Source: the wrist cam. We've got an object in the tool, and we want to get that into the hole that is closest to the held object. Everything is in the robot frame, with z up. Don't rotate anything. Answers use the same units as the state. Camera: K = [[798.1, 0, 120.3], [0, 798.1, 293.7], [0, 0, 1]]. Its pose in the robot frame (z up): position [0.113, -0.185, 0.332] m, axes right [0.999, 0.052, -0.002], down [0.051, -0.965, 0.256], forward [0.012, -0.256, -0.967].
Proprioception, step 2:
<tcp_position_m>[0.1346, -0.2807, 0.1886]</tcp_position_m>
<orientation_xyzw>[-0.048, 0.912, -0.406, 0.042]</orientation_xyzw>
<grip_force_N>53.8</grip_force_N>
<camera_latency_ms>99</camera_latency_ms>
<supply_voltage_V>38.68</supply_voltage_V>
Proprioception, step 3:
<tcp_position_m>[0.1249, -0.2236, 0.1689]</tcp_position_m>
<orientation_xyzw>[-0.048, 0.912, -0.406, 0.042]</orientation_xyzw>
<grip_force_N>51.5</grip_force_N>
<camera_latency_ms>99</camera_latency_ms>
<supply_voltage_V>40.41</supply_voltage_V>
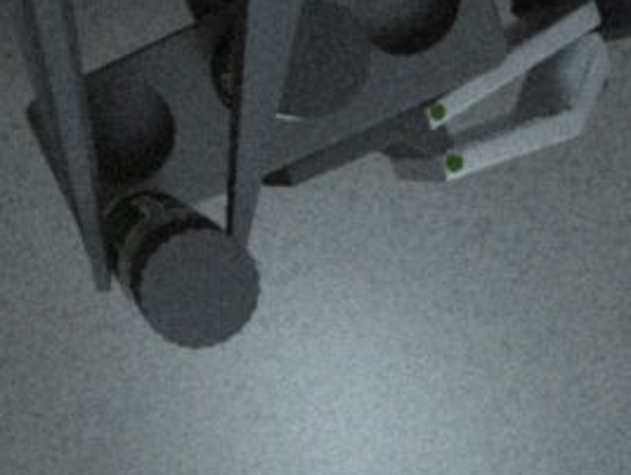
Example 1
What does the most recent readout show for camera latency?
99 ms

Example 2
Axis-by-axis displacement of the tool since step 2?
[-0.0097, 0.0571, -0.0197]

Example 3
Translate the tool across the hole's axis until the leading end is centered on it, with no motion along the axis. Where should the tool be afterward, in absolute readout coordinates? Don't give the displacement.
[0.1195, -0.2010, 0.1687]
